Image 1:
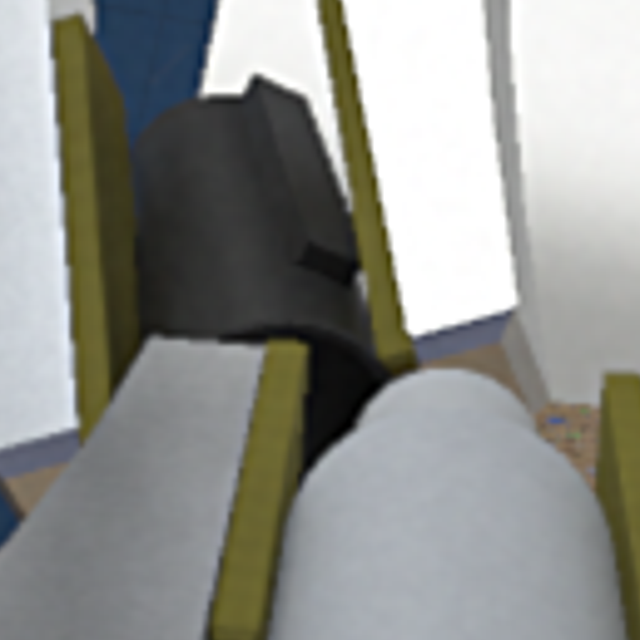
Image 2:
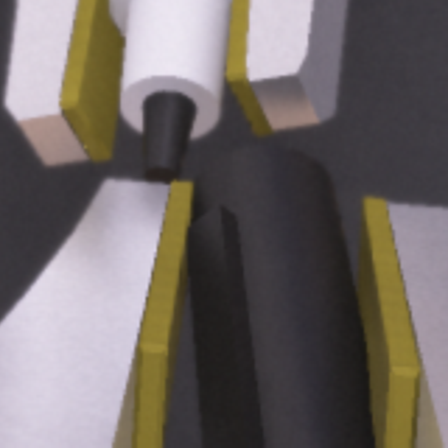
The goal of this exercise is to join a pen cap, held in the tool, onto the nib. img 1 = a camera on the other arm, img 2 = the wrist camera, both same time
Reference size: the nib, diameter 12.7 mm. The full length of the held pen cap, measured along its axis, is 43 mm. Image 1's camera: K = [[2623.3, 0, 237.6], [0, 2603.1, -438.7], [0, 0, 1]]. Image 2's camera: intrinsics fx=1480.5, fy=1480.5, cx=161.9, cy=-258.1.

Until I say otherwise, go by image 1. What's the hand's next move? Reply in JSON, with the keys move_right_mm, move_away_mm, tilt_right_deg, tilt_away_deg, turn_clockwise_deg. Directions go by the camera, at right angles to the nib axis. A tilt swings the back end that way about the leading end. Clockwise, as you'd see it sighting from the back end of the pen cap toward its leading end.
{"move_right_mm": 10.2, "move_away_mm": -4.0, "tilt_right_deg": 11, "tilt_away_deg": 4, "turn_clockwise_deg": 0}
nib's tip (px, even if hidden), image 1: (448, 404)
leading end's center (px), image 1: (283, 437)
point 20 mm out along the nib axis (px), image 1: (448, 301)
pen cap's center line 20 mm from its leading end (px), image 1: (250, 307)
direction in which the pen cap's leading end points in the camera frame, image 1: [0.10, 0.14, -0.99]
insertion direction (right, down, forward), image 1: [-0.08, 0.04, -1.00]
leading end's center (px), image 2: (261, 198)
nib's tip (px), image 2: (161, 177)
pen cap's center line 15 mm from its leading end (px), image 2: (277, 313)
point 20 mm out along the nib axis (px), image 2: (141, 347)
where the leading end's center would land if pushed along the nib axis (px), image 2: (261, 185)
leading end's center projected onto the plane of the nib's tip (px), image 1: (281, 448)
